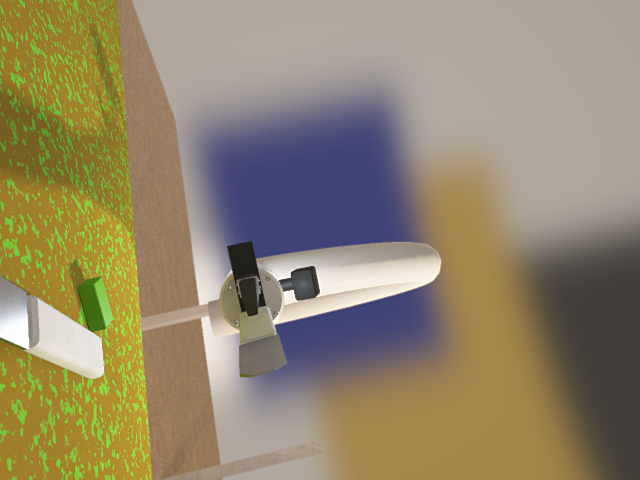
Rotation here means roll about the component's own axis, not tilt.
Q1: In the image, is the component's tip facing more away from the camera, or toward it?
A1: toward

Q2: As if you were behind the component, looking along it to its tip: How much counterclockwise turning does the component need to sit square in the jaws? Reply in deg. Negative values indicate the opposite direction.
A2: 2.9

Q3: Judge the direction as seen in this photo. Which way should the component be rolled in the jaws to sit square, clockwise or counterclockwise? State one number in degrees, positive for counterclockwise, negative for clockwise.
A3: -2.9
